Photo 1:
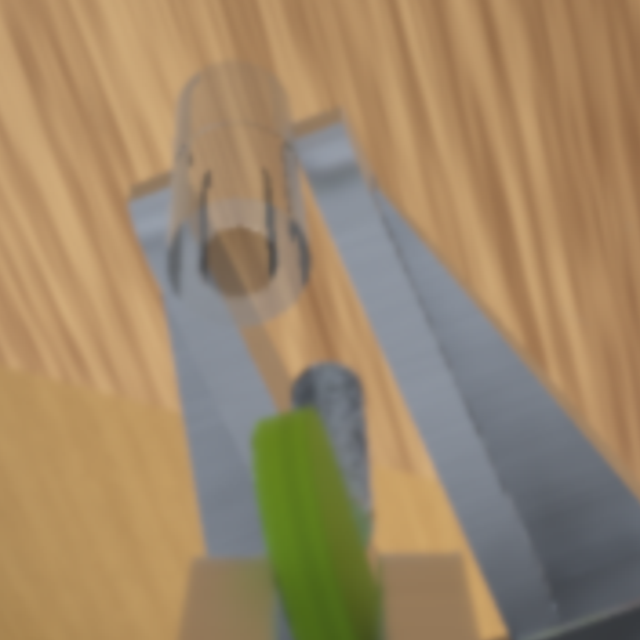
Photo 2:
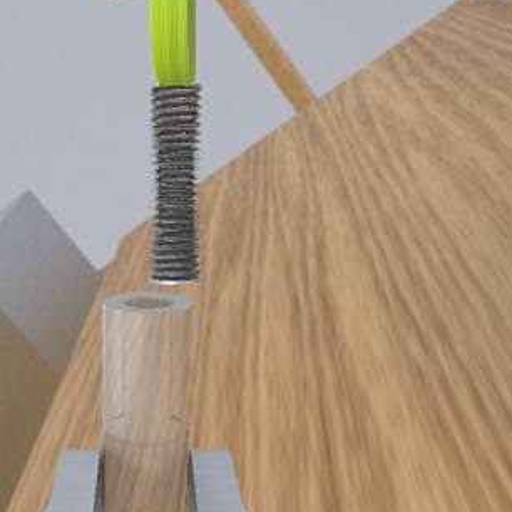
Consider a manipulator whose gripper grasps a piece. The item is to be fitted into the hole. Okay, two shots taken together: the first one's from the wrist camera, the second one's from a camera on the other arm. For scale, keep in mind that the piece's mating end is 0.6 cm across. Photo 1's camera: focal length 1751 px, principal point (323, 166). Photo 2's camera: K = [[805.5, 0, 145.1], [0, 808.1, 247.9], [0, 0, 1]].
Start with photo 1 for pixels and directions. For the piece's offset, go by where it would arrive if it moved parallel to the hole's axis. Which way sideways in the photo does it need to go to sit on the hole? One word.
left

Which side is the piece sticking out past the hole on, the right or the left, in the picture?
right

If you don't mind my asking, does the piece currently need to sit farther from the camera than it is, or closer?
closer

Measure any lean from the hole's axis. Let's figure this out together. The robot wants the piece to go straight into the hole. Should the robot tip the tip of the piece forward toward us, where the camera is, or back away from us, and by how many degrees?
Forward toward us, 5 degrees.

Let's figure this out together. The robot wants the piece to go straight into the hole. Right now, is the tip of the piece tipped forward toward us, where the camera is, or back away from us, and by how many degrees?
Back away from us, 5 degrees.

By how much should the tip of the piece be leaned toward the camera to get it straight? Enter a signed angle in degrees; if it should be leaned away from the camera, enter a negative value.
5°

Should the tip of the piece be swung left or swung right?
It should be swung left.

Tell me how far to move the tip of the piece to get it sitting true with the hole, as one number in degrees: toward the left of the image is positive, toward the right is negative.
3°
